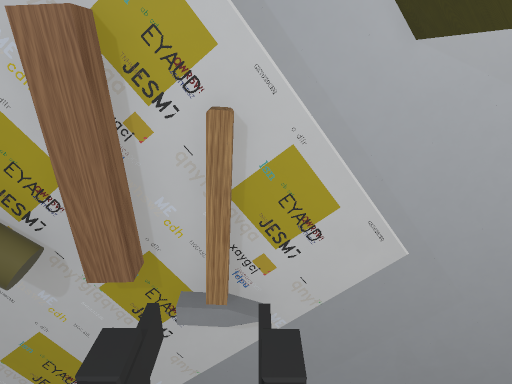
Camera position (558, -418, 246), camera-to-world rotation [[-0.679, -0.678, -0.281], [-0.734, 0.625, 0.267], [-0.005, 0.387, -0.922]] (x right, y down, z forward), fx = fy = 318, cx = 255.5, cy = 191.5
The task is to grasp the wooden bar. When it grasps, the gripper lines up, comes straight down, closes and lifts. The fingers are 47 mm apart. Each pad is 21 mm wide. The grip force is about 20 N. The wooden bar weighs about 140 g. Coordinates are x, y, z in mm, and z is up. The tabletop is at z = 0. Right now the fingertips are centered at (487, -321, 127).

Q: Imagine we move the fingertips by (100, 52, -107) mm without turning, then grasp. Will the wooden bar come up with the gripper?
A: Yes.

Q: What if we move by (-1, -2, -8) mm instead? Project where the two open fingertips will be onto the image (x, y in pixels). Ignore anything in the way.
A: (171, 305) and (263, 306)

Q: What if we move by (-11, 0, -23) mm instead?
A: (188, 298) and (271, 299)

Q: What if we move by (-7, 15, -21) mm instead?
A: (164, 310) and (247, 310)

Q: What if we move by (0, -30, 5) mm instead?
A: (203, 292) and (307, 292)
